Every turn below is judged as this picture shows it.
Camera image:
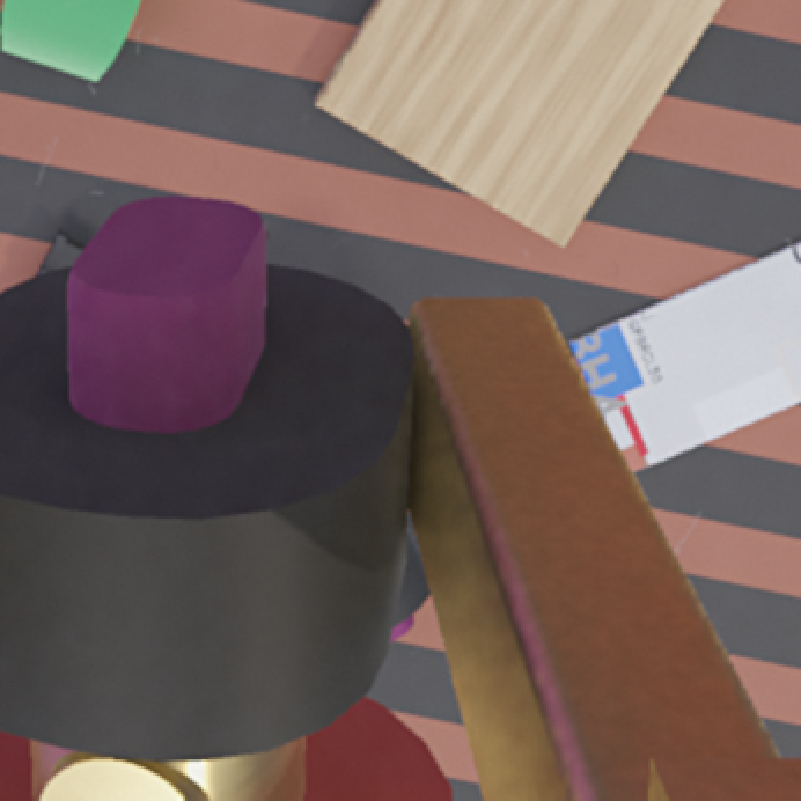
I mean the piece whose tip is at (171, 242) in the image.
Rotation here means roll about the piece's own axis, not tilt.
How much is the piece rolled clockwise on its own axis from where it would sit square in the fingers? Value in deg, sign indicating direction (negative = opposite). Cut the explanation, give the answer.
14
